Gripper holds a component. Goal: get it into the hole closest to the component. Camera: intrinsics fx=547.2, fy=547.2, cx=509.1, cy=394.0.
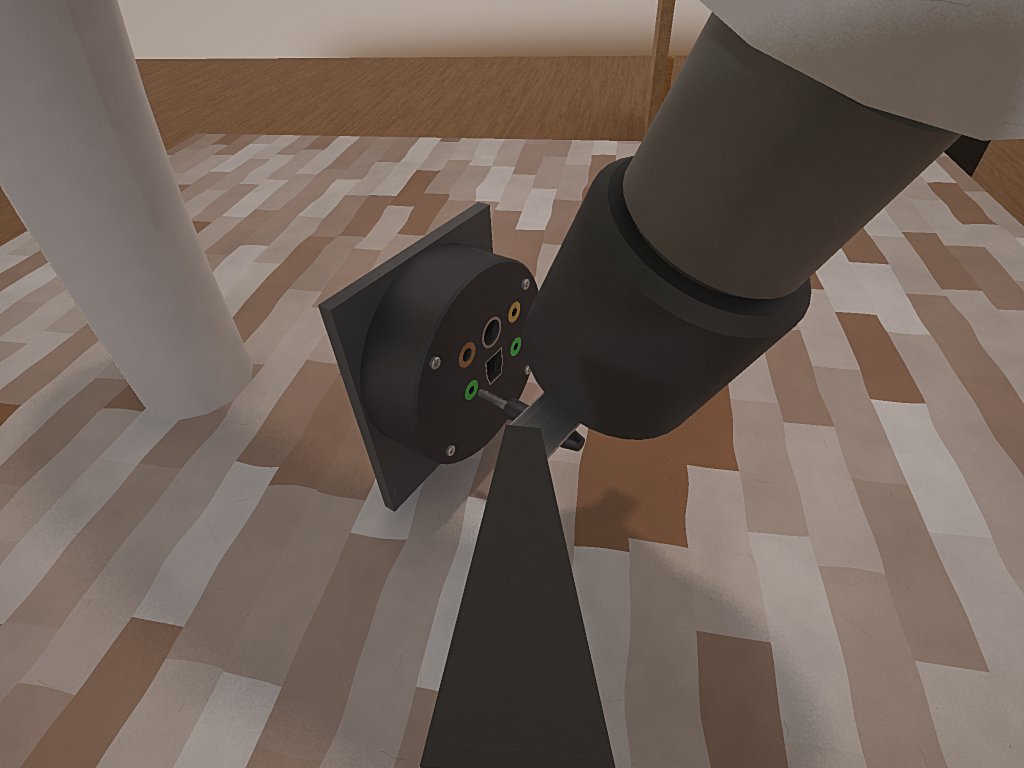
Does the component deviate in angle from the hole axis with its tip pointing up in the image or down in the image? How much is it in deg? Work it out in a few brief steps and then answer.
Tip at (479, 391)
50 mm back along its center line: (568, 438)
If it were straight, that would be at (573, 432)
The difference has a component of 7.2 px down in the image
At about 2.33 px/mm, that's 7.2 / 2.33 = 3.1 mm
Its back end leans asin(3.1 / 50) = 4° that way, so its tip points up in the image
So: 4° up
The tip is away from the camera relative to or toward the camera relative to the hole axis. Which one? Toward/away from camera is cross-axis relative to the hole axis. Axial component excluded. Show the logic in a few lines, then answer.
Tip at (479, 391), hole at (471, 390)
Gap along the axis ≈ 3.3 mm
Pushed straight in, it lands at (473, 389)
Its miss has a component of 2.0 px away from the camera
Scale that way ≈ 1.03 px/mm
Offset = 2.0 / 1.03 = 1.9 mm
So: away
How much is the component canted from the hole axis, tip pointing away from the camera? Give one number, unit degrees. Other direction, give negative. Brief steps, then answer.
If it were straight, the component would be seen about 62° from end-on
It's seen about 59° from end-on
Its back end leans 62 - 59 = 3° toward the camera, so its tip points away from the camera
So: 3
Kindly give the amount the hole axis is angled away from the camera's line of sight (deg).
61
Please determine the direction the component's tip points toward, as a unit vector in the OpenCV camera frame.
[-0.79, -0.40, 0.47]
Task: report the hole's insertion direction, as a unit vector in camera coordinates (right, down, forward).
[-0.83, -0.35, 0.43]
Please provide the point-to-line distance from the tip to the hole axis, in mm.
2.1
